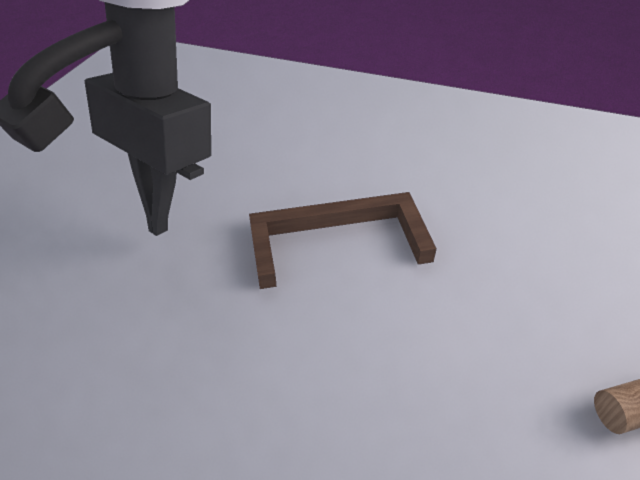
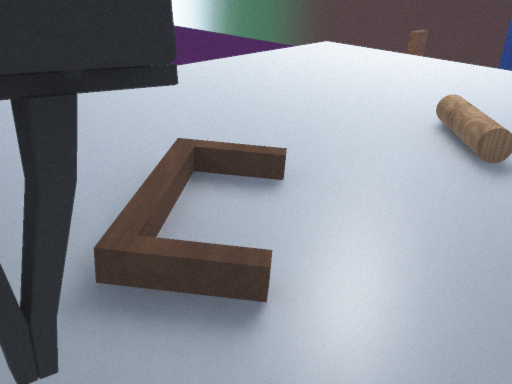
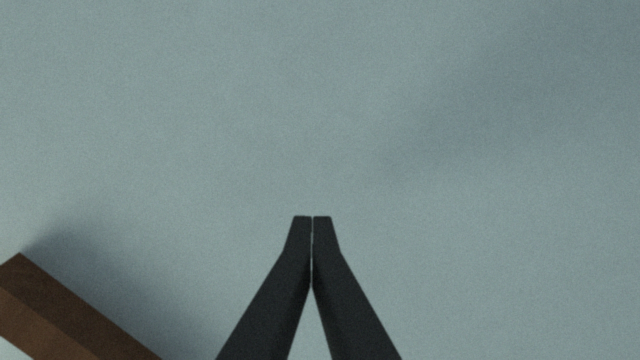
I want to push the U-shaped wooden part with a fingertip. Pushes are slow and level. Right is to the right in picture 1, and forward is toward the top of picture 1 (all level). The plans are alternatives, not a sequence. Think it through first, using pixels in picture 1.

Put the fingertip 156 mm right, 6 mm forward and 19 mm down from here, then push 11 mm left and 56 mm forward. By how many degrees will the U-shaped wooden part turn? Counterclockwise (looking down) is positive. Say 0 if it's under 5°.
Center of mass: [336, 226]
Path: [338, 240] to [325, 198]
Looking along the push, its line passes 1 mm left of the center of mass.
That leaves almost no lever to turn it.
Answer: 0

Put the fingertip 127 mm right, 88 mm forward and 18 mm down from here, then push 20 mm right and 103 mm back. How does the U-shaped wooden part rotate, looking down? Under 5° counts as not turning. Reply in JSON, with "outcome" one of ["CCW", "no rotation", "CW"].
Center of mass: [336, 226]
Path: [307, 180] to [328, 256]
Looking along the push, its line passes 14 mm right of the center of mass.
Pushing on the right turns it counterclockwise.
Answer: {"outcome": "CCW"}

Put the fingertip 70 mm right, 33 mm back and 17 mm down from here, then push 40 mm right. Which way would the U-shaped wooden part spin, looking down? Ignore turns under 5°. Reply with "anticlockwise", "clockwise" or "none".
Center of mass: [336, 226]
Path: [237, 271] to [285, 271]
Looking along the push, its line passes 52 mm right of the center of mass.
Pushing on the right turns it counterclockwise.
Answer: anticlockwise
